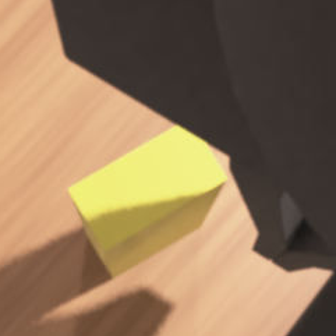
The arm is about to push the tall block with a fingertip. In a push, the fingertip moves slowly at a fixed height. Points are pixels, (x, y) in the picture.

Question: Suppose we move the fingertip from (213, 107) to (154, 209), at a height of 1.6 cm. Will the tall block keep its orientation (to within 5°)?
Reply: Yes.
